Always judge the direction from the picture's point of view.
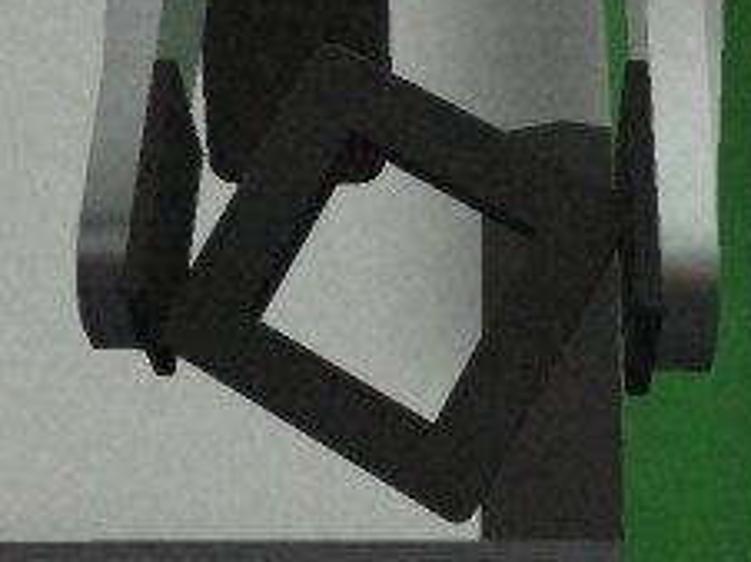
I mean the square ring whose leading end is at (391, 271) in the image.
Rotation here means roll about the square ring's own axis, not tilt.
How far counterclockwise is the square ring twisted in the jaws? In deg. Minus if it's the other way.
-28

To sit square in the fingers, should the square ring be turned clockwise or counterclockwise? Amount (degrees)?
Counterclockwise, 28 deg
